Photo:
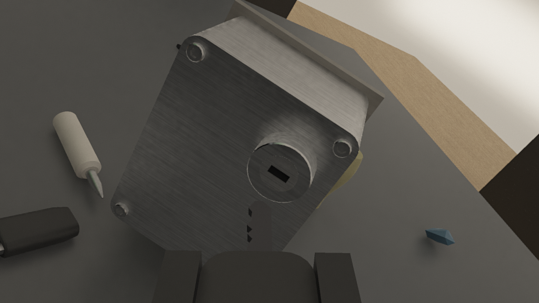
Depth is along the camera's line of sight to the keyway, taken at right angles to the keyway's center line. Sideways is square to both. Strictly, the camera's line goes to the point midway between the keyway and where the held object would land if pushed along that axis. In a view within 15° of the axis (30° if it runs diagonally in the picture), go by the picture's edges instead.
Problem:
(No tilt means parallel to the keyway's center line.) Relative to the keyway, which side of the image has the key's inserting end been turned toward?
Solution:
Left

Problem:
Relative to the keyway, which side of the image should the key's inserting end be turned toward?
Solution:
Right

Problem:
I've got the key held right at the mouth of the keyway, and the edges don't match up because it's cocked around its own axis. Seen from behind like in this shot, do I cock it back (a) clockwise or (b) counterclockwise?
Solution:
a

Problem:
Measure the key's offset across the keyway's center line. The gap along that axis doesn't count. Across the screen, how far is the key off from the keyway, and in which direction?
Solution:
1 mm to the left

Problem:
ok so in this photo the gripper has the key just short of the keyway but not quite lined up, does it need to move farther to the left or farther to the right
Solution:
farther to the right

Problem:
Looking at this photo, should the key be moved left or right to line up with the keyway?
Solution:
It should be moved right.
